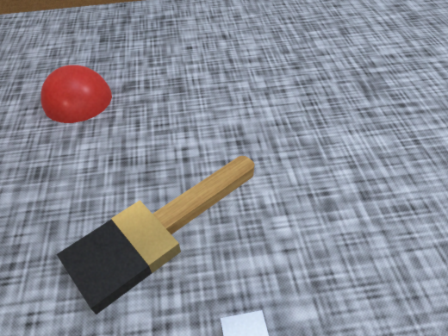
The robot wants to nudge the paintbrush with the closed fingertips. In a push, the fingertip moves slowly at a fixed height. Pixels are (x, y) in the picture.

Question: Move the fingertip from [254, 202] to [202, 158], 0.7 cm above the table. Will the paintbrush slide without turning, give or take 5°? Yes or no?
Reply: No
